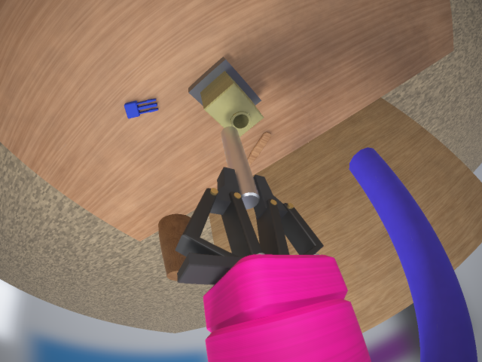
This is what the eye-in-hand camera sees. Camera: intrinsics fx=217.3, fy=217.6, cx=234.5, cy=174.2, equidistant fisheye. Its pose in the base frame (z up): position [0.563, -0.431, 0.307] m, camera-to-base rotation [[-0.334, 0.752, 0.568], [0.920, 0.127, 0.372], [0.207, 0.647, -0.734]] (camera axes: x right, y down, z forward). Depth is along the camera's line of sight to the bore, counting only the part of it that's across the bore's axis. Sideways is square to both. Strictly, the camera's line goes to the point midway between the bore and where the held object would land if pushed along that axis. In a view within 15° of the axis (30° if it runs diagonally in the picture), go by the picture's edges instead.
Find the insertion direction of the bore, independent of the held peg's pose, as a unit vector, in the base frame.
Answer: [0.00, 0.00, -1.00]

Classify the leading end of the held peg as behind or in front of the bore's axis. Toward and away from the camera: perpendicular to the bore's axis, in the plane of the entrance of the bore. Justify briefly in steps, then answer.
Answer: Tip at (229, 133), bore at (241, 121)
Gap along the axis ≈ 22.6 mm
Pushed straight in, it lands at (225, 122)
Its miss has a component of 5.4 px toward the viewer
Scale that way ≈ 0.81 px/mm
Offset = 5.4 / 0.81 = 6.7 mm
Final answer: in front

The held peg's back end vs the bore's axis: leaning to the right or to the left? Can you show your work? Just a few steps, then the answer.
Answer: Tip at (229, 133)
50 mm back along its center line: (238, 165)
If it were straight, that would be at (240, 164)
The difference has a component of 3.1 px to the left
At about 1.25 px/mm, that's 3.1 / 1.25 = 2.5 mm
Its back end leans asin(2.5 / 50) = 3° that way, so its tip points to the right
Final answer: left

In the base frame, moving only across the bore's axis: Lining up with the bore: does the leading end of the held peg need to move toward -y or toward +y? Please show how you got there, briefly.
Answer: Move to the right ≈ 15.9 mm, along [-0.65, 0.76, 0.00]
Move away from the viewer ≈ 6.7 mm, along [0.76, 0.65, 0.00]
y: 15.9 × 0.76 + 6.7 × 0.65 = 16.4 mm
Final answer: +y

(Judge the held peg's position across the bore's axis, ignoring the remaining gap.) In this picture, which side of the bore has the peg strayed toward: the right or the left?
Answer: It has strayed toward the left.

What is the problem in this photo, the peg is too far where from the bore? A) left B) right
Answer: A

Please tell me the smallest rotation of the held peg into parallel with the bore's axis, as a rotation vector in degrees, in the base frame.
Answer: [-2, -2, 0]
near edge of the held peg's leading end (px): (226, 127)
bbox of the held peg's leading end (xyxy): [221, 126, 236, 139]
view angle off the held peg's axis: 32°
